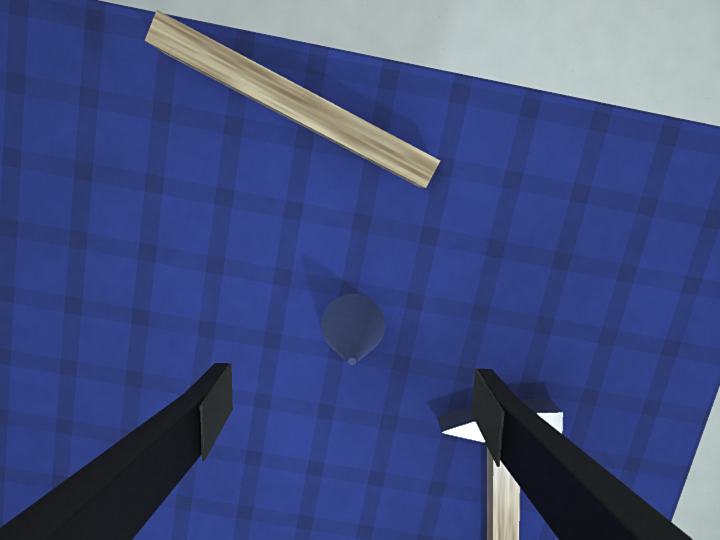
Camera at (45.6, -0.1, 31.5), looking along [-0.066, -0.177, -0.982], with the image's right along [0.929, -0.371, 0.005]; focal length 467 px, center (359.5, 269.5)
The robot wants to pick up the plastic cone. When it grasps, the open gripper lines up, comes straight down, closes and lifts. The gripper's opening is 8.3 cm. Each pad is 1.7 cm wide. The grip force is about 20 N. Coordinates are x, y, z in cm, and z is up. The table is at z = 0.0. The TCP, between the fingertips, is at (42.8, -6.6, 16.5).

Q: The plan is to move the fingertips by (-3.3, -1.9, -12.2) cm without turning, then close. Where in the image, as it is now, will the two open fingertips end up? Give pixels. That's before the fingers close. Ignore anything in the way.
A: (248, 345) and (383, 348)

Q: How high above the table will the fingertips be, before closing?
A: 4.2 cm

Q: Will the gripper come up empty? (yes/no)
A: no

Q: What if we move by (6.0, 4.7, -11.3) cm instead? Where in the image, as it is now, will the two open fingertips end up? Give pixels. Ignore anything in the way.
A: (349, 188) and (498, 191)

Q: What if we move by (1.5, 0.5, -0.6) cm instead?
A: (269, 351) and (505, 356)

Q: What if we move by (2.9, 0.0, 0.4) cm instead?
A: (309, 361) and (559, 366)

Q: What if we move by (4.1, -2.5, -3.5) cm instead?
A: (367, 368) and (563, 372)

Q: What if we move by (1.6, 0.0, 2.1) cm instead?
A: (263, 398) and (542, 404)

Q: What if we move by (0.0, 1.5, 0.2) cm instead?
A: (211, 350) and (460, 355)

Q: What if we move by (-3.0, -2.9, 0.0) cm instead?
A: (189, 484) and (420, 489)

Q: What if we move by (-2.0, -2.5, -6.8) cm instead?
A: (252, 385) and (418, 388)
